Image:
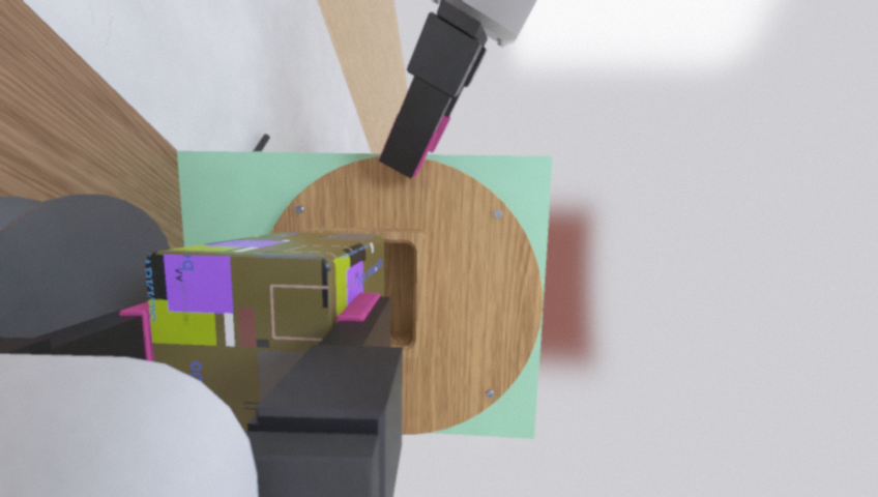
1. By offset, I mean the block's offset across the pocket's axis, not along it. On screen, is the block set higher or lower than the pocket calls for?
higher
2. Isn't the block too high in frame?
Yes
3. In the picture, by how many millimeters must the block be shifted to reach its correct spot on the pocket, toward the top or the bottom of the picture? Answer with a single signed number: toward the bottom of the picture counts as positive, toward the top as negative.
+6.8 mm
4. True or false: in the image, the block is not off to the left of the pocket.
False
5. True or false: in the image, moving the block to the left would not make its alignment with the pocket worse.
False
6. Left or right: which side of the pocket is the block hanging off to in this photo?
left
